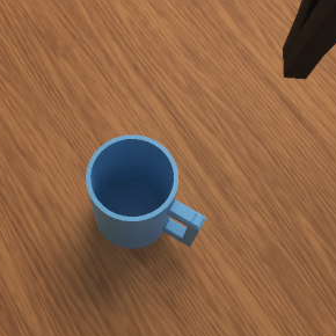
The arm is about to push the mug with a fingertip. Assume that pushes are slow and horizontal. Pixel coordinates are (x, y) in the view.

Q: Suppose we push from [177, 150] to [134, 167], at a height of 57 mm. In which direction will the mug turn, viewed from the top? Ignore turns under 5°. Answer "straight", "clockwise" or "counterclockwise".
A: counterclockwise
